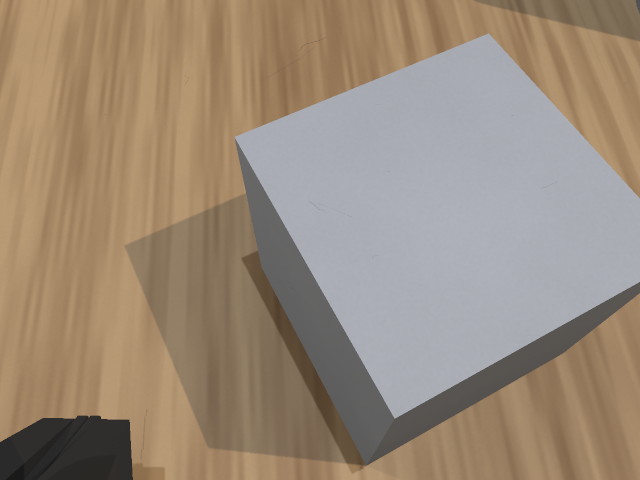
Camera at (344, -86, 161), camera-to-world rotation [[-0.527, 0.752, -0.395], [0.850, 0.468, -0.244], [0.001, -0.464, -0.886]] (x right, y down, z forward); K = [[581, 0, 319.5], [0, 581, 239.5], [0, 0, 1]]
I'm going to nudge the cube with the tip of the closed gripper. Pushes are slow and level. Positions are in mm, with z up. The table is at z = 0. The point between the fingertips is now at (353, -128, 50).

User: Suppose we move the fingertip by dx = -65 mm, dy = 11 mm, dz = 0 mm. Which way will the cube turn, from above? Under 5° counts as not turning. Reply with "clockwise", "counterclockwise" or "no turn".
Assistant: clockwise

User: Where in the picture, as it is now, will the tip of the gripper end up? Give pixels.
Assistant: (329, 220)
